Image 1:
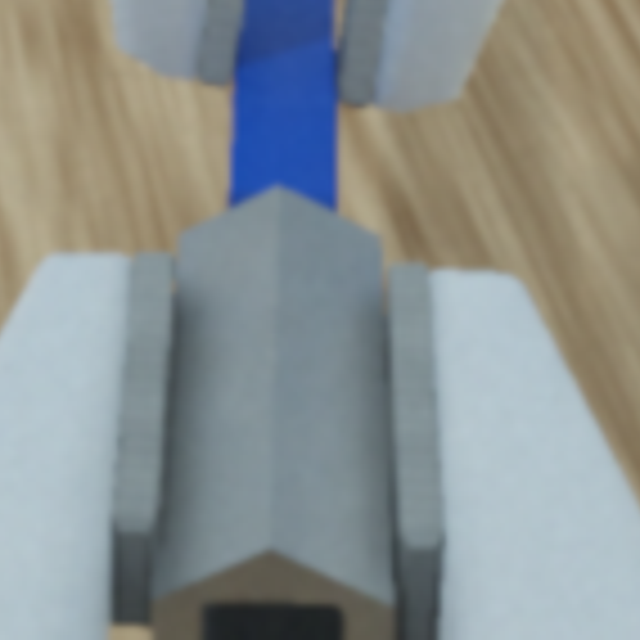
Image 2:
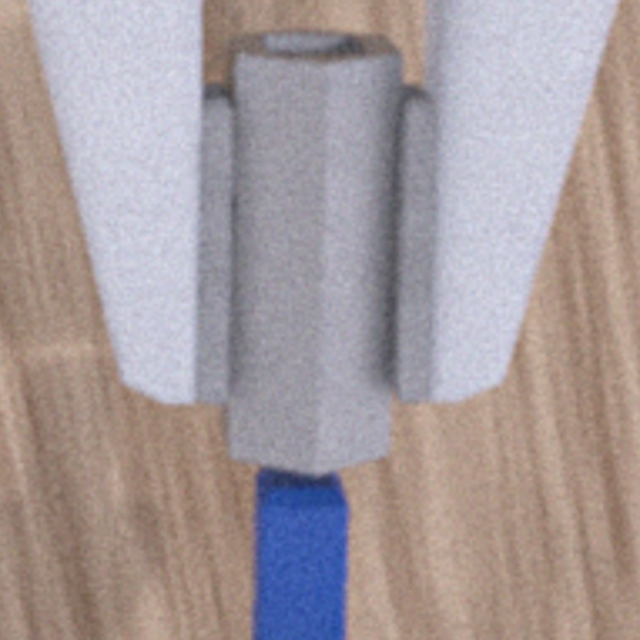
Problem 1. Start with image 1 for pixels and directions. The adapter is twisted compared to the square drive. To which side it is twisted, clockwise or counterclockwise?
Counterclockwise
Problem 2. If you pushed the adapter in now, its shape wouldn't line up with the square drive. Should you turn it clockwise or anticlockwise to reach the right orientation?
Turn it clockwise.
